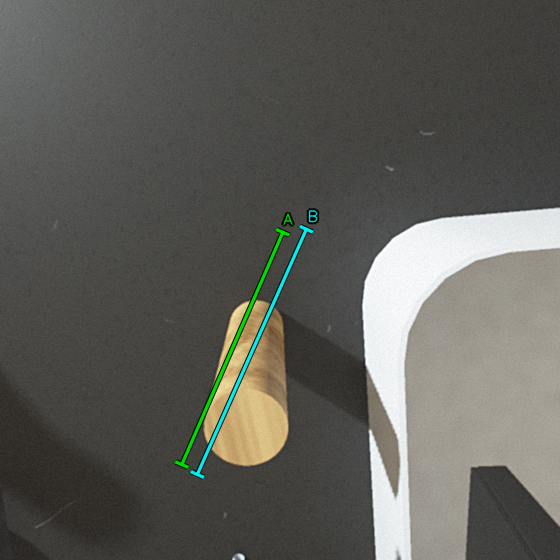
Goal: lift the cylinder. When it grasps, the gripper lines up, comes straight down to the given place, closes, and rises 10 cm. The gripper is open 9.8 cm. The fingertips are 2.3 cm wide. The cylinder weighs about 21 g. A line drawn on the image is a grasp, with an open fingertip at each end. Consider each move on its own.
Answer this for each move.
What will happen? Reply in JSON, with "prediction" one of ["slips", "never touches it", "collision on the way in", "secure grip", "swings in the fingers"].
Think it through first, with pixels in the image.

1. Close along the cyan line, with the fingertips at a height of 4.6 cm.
Open fingertips: (197, 474) and (306, 229)
Way in: clear.
The fingers overlap it by 4.3 cm from their tips.
Width at the pads: 2.2 cm
Once gripped, the pads press on it head-on.
Weight: about 21 g
Center of mass: (252, 365), 0.2 cm horizontally from the middle of where it's gripped
The pads can hold that.
Answer: {"prediction": "secure grip"}

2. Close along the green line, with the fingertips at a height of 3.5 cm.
Open fingertips: (181, 464) and (282, 232)
Way in: clear.
The fingers overlap it by 5.3 cm from their tips.
Width at the pads: 2.1 cm
Once gripped, the pads press on it head-on.
Weight: about 21 g
Center of mass: (252, 365), 0.5 cm horizontally from the middle of where it's gripped
The pads can hold that.
Answer: {"prediction": "secure grip"}
